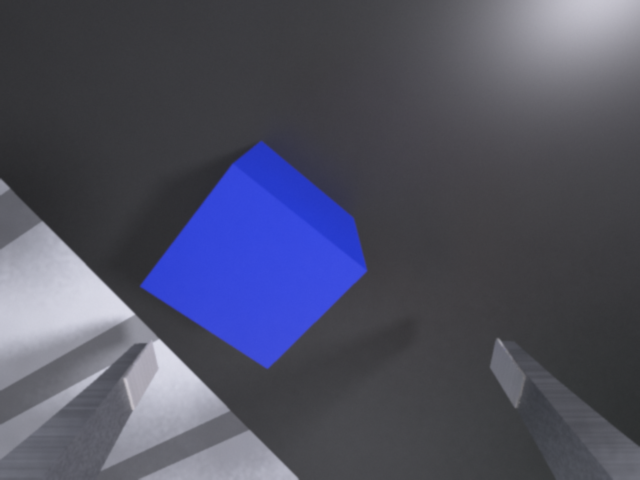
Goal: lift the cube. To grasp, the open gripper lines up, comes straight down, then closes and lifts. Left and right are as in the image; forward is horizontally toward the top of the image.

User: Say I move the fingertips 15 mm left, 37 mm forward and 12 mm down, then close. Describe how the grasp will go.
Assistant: It's held firmly, and lifts cleanly.

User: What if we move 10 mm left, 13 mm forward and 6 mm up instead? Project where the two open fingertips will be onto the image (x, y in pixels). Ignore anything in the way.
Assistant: [103, 331] and [473, 329]

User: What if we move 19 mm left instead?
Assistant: [92, 354] and [429, 352]
